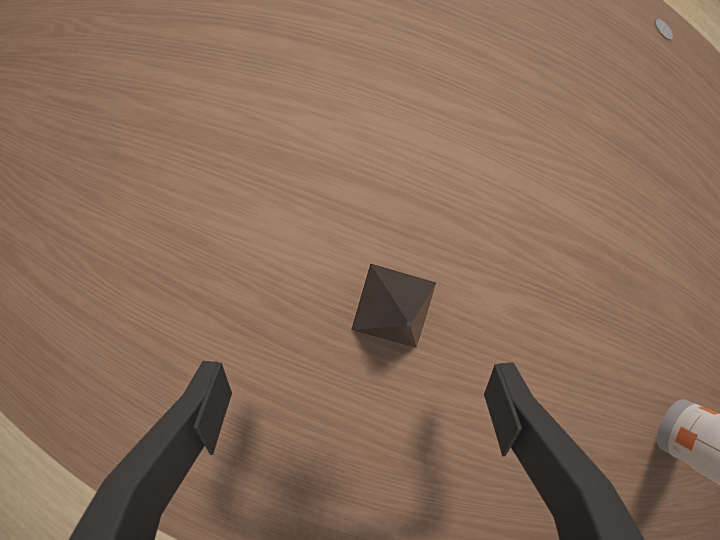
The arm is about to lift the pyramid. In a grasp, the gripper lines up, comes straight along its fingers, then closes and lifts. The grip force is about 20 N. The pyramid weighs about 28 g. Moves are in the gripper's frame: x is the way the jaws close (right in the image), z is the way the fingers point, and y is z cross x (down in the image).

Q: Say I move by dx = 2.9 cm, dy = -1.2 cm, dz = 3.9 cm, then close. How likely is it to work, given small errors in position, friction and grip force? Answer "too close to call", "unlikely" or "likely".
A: too close to call
